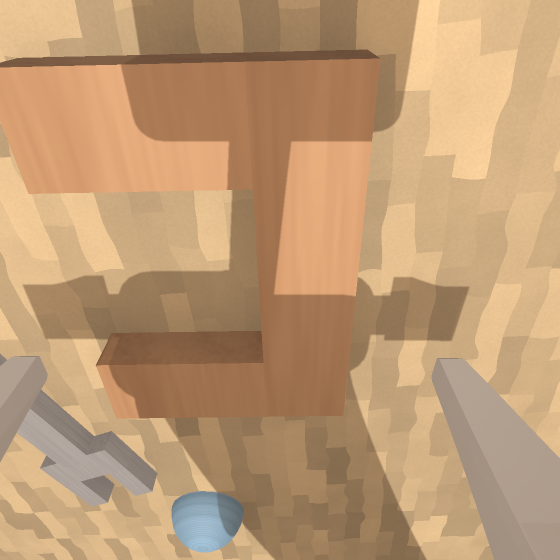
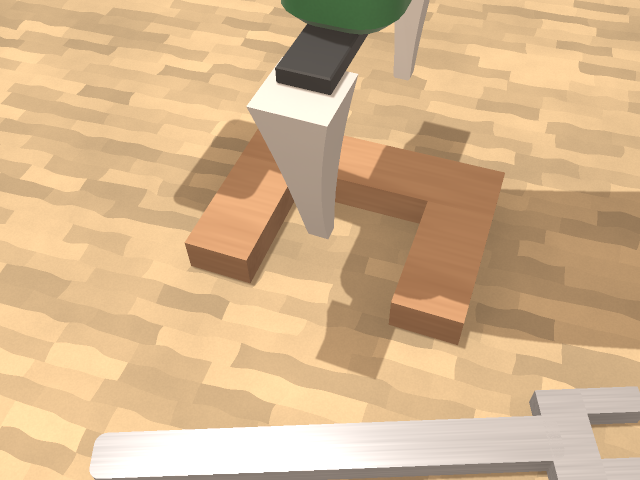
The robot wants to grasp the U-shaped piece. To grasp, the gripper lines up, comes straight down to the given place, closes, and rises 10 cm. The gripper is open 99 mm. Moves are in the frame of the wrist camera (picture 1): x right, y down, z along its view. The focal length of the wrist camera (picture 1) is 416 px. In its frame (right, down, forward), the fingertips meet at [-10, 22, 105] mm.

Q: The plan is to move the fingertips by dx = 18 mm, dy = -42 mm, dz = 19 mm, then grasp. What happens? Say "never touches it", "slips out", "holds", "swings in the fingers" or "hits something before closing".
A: holds

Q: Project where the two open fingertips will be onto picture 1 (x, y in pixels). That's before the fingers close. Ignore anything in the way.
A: [139, 210] and [471, 212]
